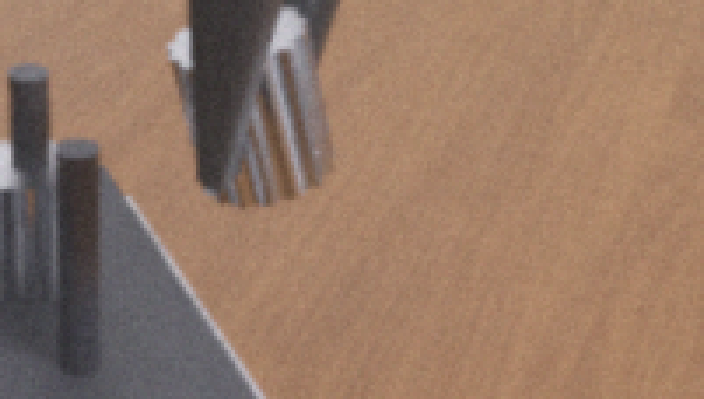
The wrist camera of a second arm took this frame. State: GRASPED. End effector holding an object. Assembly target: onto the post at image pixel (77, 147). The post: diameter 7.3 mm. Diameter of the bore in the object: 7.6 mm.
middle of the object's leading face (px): [268, 171]
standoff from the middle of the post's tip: 2.8 mm
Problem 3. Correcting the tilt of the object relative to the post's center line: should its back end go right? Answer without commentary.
yes
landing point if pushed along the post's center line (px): [268, 187]
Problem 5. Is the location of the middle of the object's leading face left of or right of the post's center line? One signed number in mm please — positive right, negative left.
30.0
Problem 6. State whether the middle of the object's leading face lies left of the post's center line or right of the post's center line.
right
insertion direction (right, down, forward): [-0.05, 0.88, 0.47]
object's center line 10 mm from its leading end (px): [255, 114]
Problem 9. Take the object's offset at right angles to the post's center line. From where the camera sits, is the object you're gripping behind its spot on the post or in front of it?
In front
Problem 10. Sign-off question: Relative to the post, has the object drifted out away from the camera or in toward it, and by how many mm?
In toward the camera, 12.1 mm
